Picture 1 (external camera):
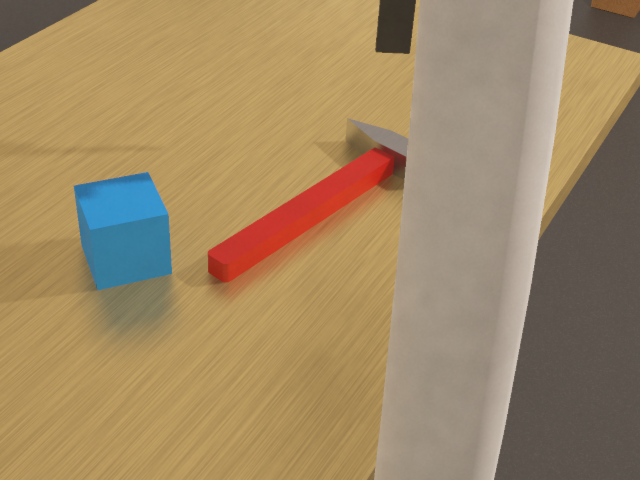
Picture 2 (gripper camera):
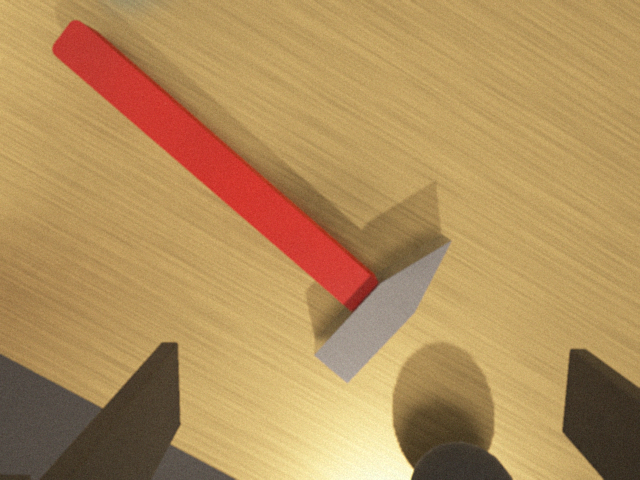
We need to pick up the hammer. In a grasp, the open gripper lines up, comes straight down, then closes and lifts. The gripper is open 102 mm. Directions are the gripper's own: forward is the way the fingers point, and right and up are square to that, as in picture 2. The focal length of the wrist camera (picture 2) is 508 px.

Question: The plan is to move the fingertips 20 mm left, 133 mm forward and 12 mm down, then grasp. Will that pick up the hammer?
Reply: No

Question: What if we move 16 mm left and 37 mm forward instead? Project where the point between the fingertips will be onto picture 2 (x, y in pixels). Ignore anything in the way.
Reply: (315, 338)

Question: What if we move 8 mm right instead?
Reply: (401, 387)

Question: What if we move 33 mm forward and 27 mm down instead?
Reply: (360, 418)

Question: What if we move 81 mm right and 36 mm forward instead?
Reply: (605, 343)

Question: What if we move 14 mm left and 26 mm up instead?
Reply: (321, 290)

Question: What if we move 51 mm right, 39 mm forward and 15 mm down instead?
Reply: (508, 380)
